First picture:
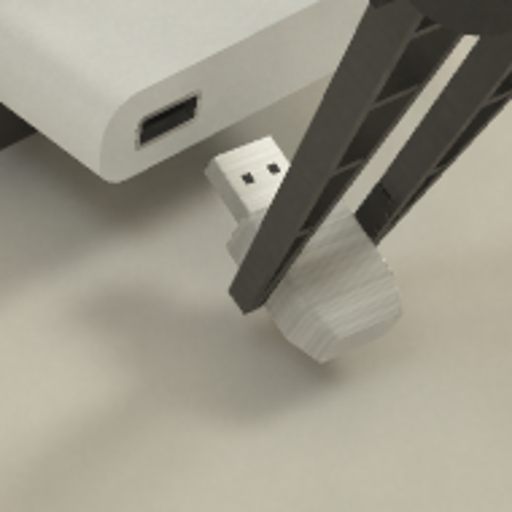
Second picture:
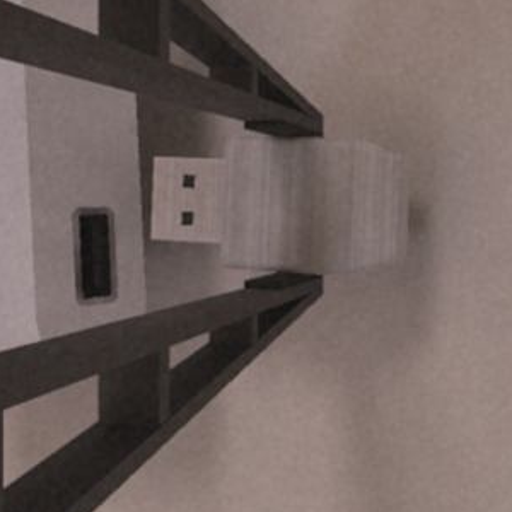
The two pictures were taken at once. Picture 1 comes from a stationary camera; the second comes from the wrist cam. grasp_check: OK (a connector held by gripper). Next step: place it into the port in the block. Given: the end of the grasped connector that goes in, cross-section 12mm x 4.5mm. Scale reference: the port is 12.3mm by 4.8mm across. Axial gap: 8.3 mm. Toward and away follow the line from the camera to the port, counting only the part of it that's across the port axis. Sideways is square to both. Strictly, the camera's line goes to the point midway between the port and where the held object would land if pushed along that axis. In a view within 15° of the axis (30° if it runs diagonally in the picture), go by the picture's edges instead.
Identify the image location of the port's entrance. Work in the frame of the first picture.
(168, 119)
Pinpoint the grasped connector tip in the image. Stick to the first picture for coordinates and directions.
(236, 152)
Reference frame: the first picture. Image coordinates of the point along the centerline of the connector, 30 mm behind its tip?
(338, 304)
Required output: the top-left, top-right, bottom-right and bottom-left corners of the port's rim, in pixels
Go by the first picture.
(142, 122), (197, 94), (194, 117), (138, 146)
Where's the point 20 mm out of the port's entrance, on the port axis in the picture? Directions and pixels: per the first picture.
(257, 184)
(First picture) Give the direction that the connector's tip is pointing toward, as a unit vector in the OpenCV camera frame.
[-0.51, -0.79, 0.34]
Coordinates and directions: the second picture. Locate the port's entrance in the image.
(95, 255)
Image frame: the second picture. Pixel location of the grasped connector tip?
(159, 198)
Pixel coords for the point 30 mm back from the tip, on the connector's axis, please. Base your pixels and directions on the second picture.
(358, 207)
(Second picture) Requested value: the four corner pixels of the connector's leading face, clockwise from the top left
(153, 156), (169, 158), (166, 238), (149, 240)
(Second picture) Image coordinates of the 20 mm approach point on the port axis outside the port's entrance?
(189, 251)
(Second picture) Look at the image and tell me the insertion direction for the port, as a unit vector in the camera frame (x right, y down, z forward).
[-0.86, 0.06, 0.51]
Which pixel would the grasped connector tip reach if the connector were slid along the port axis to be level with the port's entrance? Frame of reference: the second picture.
(123, 202)
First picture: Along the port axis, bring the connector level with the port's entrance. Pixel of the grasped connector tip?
(200, 126)
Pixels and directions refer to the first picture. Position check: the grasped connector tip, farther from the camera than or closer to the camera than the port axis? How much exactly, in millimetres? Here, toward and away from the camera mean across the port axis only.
Farther, 9 mm
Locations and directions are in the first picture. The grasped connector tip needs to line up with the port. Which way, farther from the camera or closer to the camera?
Closer
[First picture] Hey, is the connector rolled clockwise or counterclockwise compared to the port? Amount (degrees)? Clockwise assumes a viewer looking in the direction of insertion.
0 degrees
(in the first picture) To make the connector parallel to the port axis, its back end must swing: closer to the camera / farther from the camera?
Closer
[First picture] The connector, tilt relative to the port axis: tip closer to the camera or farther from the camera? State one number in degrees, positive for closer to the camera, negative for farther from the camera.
+11
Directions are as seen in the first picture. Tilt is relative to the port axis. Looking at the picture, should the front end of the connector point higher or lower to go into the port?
lower
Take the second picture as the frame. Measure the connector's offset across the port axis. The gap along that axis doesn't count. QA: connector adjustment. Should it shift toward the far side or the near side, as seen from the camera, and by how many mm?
Near side, 5 mm
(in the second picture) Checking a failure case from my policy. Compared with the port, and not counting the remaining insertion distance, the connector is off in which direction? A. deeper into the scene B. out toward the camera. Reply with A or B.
A
